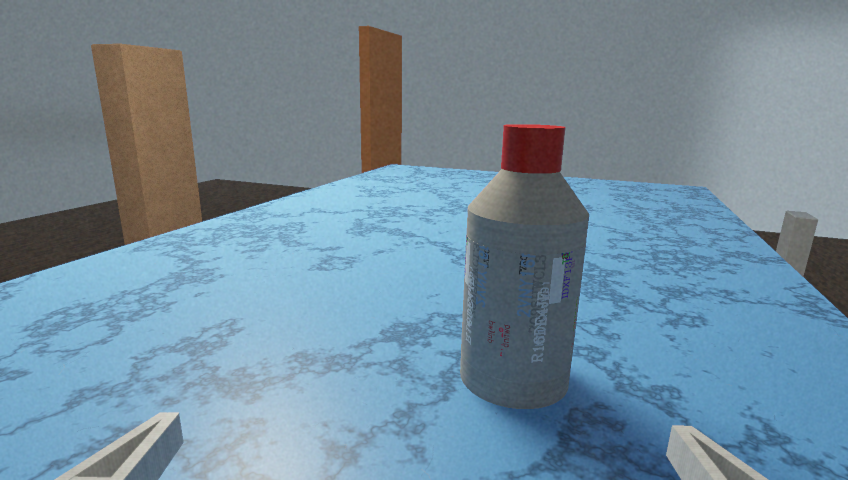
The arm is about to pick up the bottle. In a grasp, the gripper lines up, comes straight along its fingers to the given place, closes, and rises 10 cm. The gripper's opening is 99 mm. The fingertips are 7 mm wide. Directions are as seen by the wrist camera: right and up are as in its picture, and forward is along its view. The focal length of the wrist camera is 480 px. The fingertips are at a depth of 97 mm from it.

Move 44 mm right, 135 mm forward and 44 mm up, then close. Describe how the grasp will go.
It's held firmly, and lifts cleanly.
